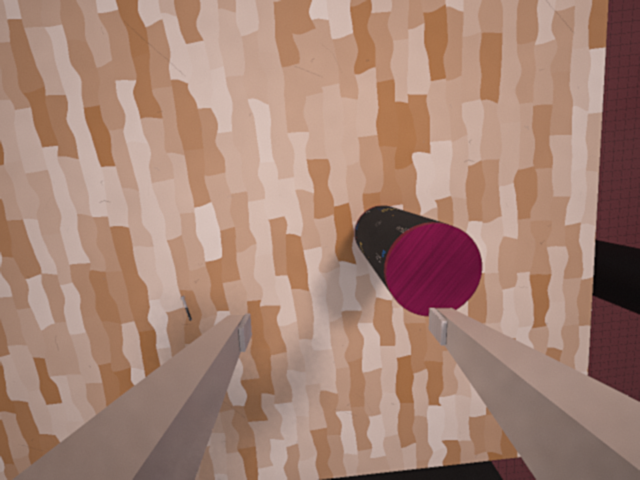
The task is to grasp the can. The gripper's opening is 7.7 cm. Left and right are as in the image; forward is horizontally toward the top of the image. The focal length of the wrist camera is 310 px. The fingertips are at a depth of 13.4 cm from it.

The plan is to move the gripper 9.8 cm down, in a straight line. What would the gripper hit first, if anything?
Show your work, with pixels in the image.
Path of the gripper's tip: (340, 321) to (329, 263)
Height above the table: 17.1 cm to 7.2 cm
After 3.7 cm, a finger hits the can at (407, 297).
Answer: The can

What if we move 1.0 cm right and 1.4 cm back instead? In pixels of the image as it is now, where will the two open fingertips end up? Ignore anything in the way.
(275, 354) and (449, 348)

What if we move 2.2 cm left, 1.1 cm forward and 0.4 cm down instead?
(201, 297) and (377, 292)
